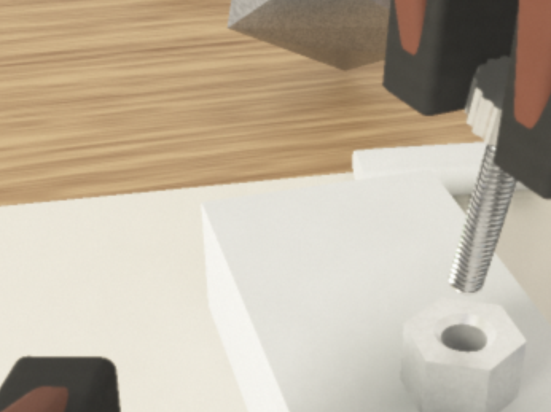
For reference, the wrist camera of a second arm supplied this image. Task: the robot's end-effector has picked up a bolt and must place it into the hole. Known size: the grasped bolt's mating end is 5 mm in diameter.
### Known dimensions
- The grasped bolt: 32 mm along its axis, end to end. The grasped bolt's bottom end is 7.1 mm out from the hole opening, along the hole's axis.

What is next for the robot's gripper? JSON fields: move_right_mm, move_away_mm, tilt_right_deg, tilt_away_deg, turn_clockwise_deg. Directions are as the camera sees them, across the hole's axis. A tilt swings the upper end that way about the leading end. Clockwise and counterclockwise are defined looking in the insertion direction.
{"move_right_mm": 0.6, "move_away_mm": -1.5, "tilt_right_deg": -8, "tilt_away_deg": 10, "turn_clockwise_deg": 0}
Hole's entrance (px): [464, 332]
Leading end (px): [465, 283]
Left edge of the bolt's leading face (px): [447, 279]
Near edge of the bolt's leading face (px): [463, 295]
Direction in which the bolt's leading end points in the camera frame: [-0.17, 0.67, 0.72]
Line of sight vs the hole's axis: 52°
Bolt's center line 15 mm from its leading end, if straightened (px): [475, 185]
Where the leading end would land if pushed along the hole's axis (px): [461, 325]
